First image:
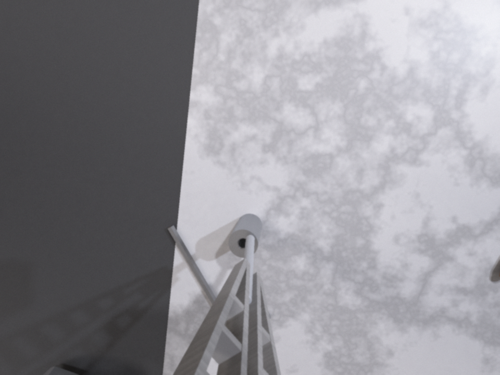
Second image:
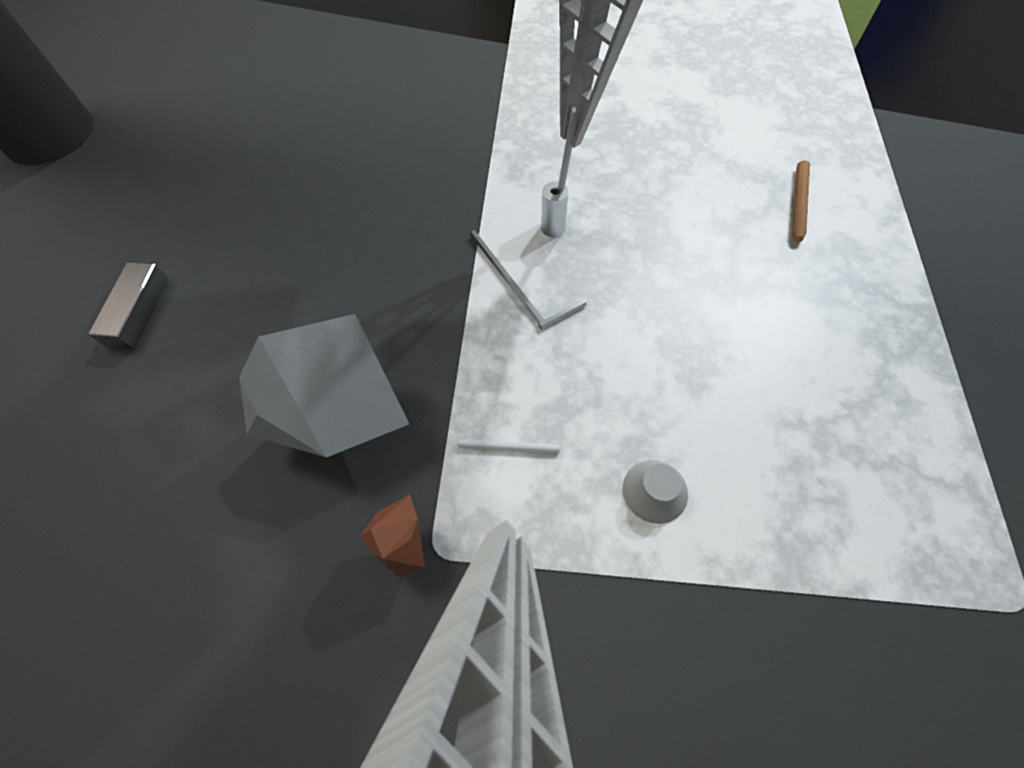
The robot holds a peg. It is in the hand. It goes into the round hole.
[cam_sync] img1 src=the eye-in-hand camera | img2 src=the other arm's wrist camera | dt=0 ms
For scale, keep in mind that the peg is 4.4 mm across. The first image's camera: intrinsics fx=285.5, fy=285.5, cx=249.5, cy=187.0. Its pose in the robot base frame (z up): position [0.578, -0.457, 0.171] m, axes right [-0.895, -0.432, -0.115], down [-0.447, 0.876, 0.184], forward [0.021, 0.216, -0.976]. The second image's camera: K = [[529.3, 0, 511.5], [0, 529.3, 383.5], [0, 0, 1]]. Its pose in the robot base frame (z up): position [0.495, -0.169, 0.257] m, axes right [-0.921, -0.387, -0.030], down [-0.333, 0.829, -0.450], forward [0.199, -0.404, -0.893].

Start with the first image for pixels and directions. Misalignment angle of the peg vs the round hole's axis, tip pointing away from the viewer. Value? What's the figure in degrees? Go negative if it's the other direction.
-2
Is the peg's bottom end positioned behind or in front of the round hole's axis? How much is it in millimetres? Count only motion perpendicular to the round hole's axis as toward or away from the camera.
In front, 4.2 mm
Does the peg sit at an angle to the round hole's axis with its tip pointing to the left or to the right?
Left
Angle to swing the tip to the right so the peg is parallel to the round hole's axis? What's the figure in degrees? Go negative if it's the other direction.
5
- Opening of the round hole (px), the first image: [243, 243]
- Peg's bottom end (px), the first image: [250, 238]
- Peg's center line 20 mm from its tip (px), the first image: [248, 257]
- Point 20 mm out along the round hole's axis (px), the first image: [237, 260]
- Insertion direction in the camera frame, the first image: [0.11, -0.18, 0.98]
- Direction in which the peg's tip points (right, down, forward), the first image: [0.03, -0.24, 0.97]
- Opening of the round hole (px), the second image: [555, 191]
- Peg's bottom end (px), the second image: [561, 186]
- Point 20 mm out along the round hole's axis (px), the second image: [556, 163]
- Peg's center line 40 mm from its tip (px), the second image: [571, 129]
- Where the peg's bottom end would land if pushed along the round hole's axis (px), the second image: [561, 186]
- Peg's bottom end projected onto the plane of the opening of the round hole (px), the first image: [250, 238]
